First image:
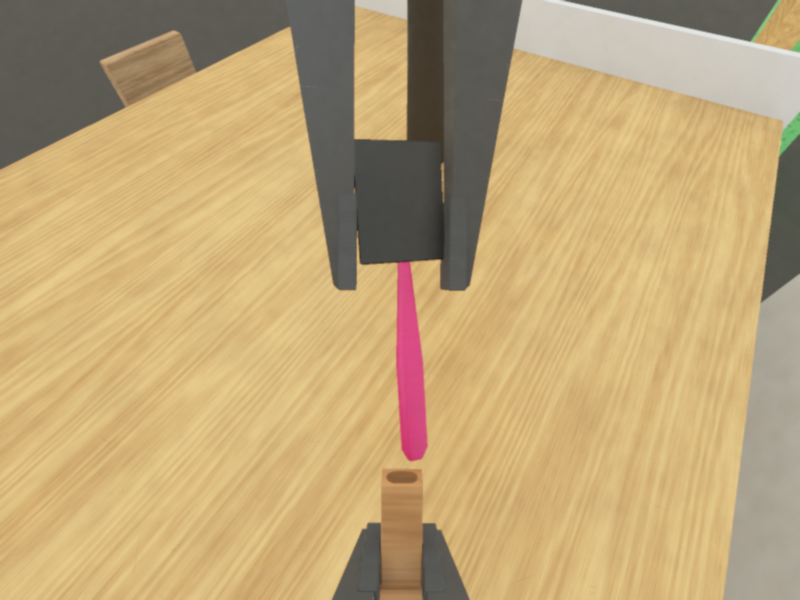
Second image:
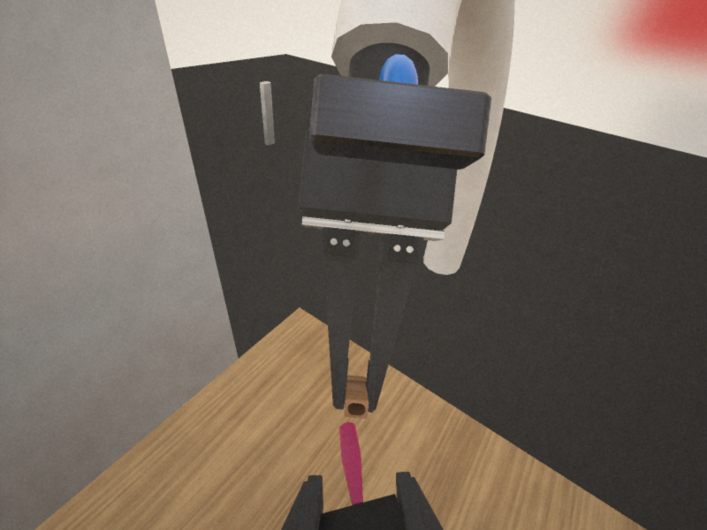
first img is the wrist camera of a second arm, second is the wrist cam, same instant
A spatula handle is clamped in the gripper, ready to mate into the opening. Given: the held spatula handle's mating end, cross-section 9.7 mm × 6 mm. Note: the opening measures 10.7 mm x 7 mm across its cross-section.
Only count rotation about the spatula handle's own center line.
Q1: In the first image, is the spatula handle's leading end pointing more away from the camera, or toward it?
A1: away

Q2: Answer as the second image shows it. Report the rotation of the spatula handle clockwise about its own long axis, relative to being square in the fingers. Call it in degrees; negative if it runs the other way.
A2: -10
